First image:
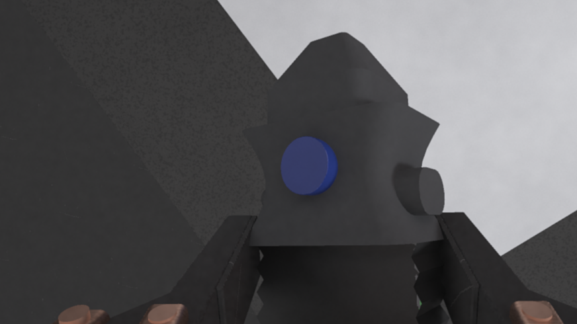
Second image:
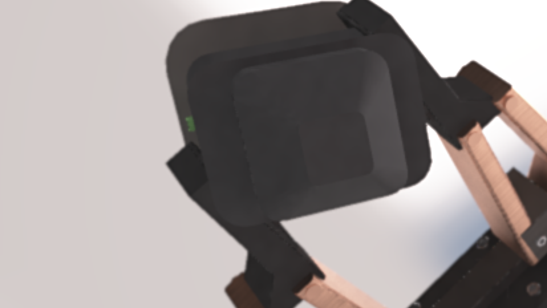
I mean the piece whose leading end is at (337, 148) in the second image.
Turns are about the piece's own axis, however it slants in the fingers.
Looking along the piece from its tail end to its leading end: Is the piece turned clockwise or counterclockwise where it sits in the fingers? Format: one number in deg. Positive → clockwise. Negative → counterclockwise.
-31
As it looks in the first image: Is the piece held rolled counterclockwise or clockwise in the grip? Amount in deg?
counterclockwise, 31°
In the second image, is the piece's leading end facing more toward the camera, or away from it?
toward
